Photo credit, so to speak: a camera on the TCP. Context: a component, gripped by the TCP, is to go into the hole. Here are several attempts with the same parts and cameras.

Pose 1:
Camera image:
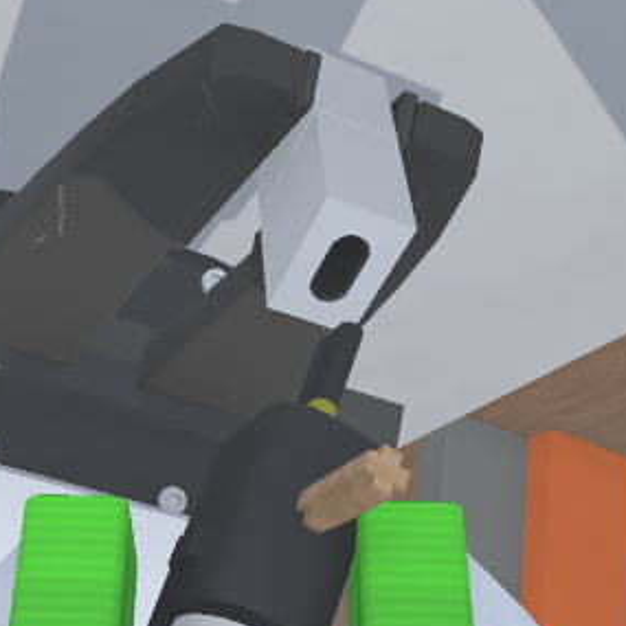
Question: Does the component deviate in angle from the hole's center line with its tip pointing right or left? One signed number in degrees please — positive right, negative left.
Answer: +23

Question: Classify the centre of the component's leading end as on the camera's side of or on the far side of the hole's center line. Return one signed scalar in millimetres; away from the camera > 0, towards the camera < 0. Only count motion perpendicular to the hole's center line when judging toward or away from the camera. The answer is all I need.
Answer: +1.2

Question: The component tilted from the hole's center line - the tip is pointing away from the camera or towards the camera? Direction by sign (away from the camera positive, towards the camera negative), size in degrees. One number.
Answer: -10
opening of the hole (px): [339, 269]
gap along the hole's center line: 7.1 mm

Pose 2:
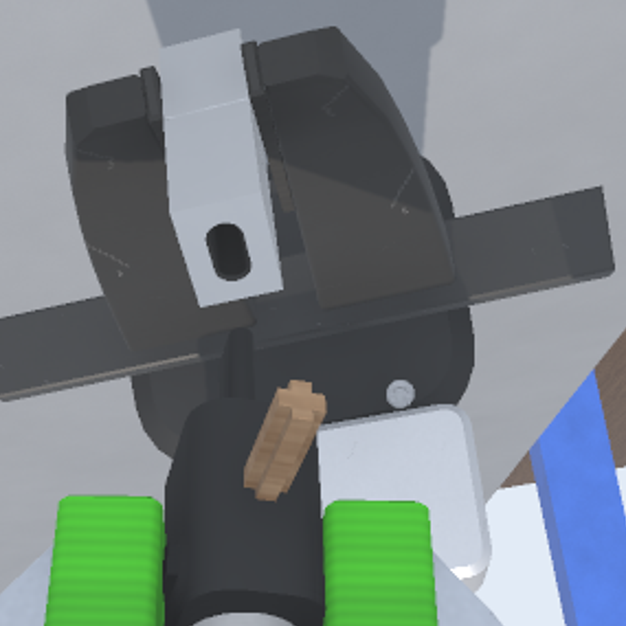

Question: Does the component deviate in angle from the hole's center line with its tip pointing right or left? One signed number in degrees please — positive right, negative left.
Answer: +4

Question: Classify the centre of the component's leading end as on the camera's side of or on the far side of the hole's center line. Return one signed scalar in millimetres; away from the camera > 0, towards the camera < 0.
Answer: -2.1

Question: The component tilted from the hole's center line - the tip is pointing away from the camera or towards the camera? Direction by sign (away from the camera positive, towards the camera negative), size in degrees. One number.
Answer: -1
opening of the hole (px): [228, 252]
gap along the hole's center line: 13.8 mm

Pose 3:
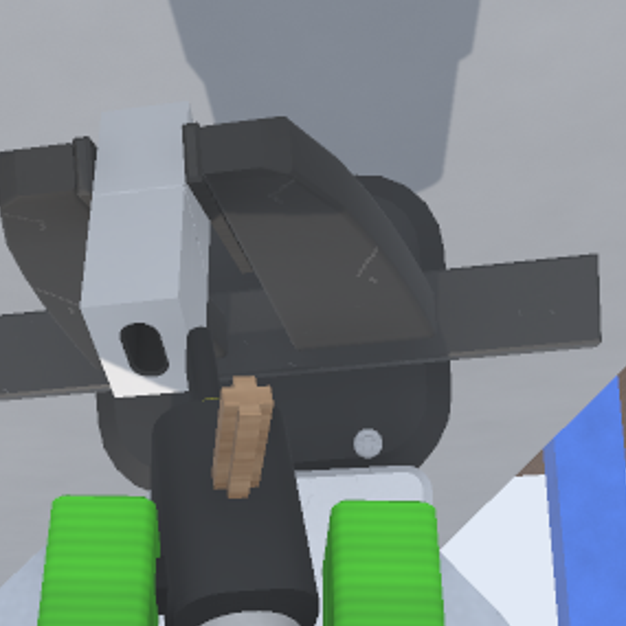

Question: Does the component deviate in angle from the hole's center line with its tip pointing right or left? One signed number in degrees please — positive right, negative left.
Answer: -8

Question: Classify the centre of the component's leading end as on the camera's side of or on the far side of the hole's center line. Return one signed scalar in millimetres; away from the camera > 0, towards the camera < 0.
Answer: -2.3

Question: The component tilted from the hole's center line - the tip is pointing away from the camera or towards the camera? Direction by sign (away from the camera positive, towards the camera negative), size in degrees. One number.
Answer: +2
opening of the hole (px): [144, 350]
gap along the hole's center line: 1.4 mm

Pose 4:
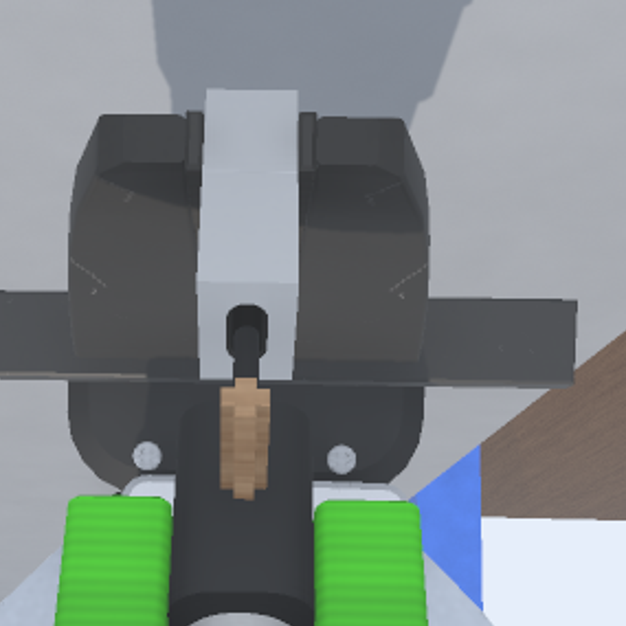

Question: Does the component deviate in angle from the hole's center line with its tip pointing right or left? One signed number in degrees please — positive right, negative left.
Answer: 0

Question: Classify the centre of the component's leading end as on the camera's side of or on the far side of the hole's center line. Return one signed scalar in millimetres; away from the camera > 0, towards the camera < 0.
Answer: 0.0

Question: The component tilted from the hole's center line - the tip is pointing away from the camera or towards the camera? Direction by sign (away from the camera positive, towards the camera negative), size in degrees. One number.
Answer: 0
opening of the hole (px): [246, 333]
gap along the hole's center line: 1.6 mm

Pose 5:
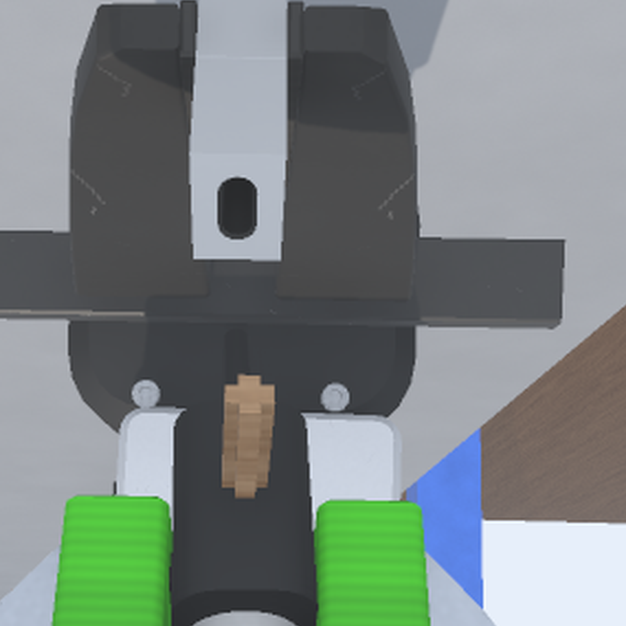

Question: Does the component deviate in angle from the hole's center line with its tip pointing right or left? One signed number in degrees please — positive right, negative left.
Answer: -2

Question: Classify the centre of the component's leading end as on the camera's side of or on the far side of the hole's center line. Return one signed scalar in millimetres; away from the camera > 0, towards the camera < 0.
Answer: +1.9

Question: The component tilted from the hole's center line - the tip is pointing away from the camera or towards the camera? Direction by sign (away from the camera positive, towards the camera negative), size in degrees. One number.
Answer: +1
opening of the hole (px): [237, 209]
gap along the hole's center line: 14.8 mm

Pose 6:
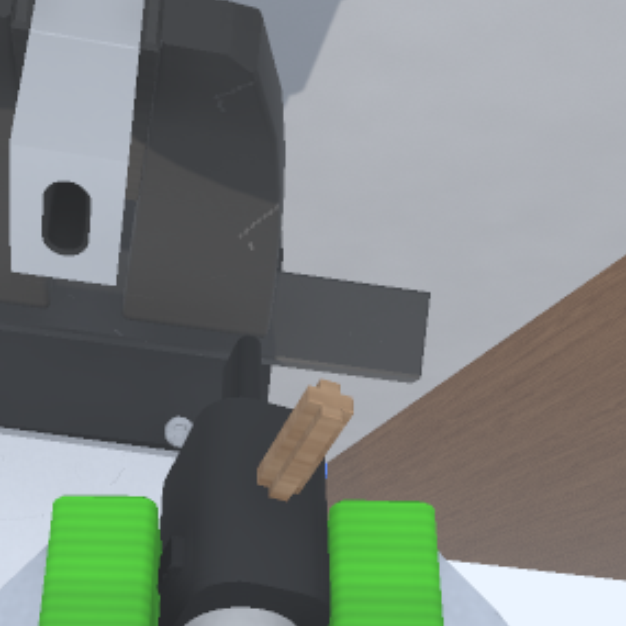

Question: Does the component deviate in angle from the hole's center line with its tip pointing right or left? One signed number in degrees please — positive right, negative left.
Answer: 0

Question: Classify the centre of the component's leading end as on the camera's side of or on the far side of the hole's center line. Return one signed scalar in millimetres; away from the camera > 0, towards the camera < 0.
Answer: +12.4

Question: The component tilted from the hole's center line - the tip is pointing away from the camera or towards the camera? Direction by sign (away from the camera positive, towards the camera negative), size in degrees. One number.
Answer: +2
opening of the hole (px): [66, 219]
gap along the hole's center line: 0.2 mm

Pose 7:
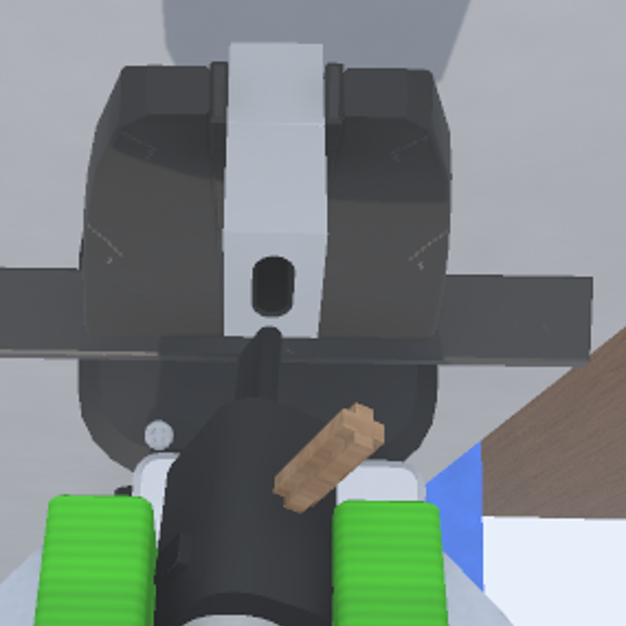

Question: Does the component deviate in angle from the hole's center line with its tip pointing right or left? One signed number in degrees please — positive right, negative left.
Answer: +3

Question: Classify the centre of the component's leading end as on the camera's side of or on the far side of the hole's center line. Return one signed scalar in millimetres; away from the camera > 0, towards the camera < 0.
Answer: +2.7

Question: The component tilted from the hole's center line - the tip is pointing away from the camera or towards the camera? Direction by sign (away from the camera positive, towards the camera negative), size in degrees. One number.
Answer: -1
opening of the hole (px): [272, 287]
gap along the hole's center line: 3.9 mm

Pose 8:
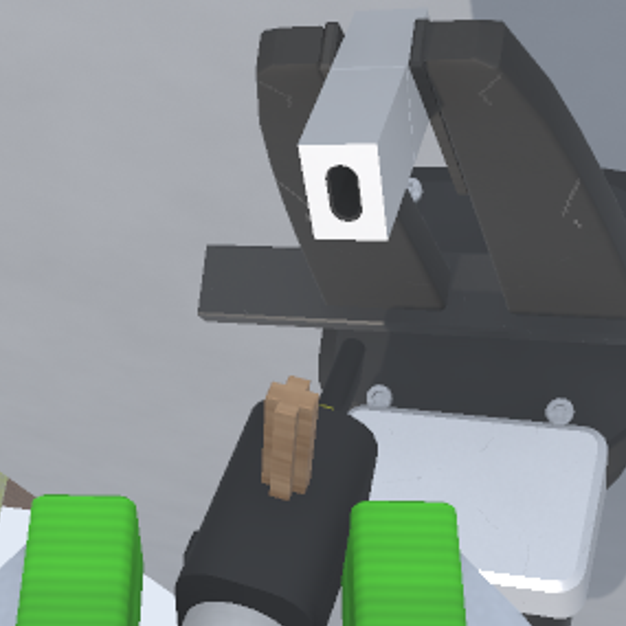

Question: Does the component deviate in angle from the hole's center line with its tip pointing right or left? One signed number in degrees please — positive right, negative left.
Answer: +2

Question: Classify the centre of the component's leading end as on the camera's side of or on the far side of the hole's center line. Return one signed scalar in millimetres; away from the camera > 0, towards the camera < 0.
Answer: -9.6

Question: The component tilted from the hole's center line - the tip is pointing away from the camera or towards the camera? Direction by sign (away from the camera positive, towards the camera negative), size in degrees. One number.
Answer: -1
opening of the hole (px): [344, 194]
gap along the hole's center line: 29.9 mm
